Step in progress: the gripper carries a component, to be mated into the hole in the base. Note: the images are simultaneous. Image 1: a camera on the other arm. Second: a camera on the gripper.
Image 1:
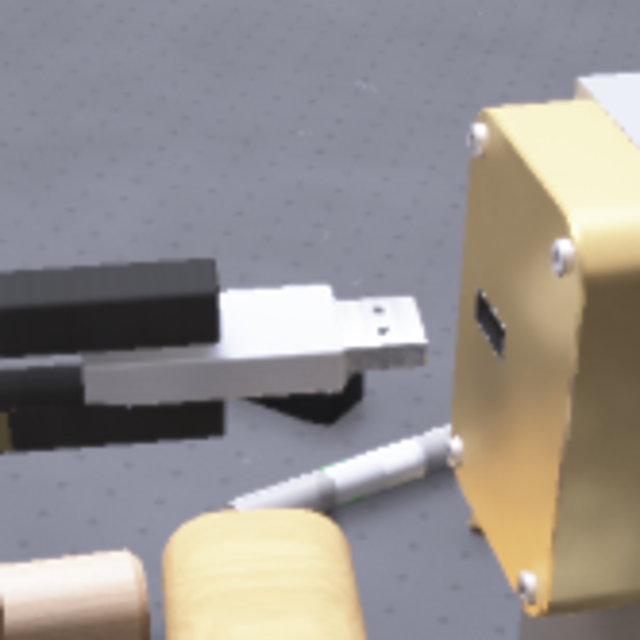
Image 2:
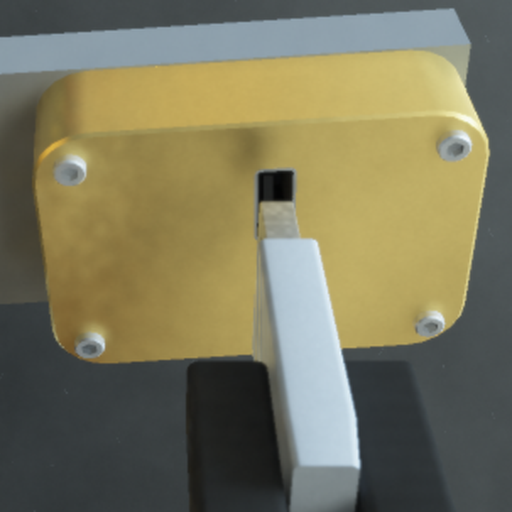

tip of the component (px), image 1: (419, 330)
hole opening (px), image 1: (489, 324)
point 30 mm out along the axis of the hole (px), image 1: (286, 345)
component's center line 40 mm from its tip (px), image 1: (141, 350)
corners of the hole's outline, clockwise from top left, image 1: (478, 287), (505, 330), (502, 361), (475, 317)
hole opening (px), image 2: (274, 205)
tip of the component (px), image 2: (273, 238)
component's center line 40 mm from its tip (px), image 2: (310, 458)
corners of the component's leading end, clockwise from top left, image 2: (259, 200), (293, 200), (287, 274), (255, 274)
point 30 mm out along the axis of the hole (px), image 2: (306, 364)
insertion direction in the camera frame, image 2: [-0.04, -0.61, 0.79]
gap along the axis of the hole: 10 mm
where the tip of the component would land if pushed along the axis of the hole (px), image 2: (265, 192)
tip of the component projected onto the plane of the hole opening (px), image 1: (483, 324)
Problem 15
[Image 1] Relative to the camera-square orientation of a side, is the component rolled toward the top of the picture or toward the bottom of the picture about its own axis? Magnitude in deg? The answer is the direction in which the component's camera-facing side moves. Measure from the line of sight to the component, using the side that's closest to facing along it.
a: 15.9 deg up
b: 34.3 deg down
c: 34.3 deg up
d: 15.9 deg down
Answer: b
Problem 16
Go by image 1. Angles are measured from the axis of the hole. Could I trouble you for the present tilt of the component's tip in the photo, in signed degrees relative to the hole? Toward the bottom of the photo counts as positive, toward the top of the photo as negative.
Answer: +2.0°
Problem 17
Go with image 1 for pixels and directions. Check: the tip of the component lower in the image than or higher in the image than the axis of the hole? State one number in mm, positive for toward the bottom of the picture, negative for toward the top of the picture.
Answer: 0
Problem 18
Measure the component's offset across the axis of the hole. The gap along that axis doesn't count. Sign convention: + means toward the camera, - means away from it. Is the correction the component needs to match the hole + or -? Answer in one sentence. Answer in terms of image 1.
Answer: The correction is +.
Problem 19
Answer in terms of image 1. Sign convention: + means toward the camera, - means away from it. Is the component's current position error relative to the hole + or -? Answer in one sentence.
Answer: The error is -.
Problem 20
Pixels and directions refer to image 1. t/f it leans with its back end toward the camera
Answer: false
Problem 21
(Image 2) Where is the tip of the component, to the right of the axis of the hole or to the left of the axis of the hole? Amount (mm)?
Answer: left, 1 mm
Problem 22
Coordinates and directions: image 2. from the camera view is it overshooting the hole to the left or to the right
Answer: to the left
